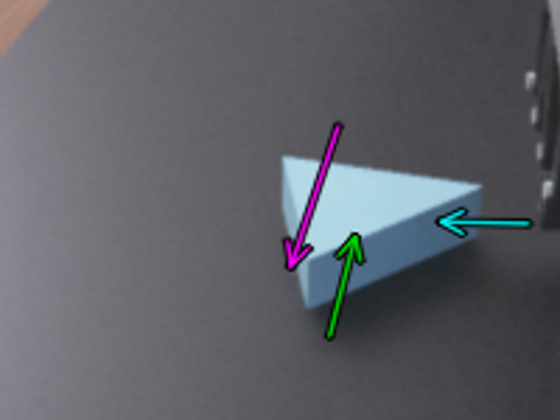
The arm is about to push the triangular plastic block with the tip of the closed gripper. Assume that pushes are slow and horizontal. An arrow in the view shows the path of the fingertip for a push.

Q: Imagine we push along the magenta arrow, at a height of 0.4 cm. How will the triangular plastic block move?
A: It slides, and turns counterclockwise by about 65° (seen from above).
